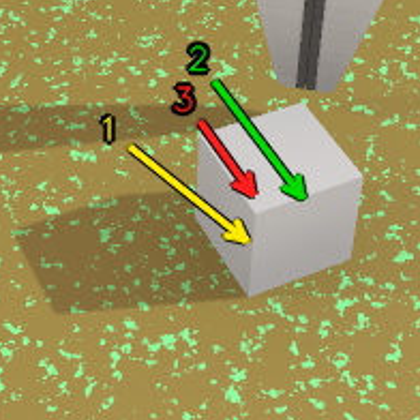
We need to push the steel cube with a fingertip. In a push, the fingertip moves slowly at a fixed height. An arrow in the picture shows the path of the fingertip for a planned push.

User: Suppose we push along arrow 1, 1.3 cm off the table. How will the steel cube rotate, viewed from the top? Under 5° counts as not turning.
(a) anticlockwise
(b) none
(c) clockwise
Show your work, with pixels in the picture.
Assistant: The push goes from (131, 147) to (245, 239).
In the picture, it goes mostly right.
The center of mass is at (276, 197).
The push's line passes below the center of mass.
Pushing right, below the center of mass, turns it counterclockwise.
Answer: a
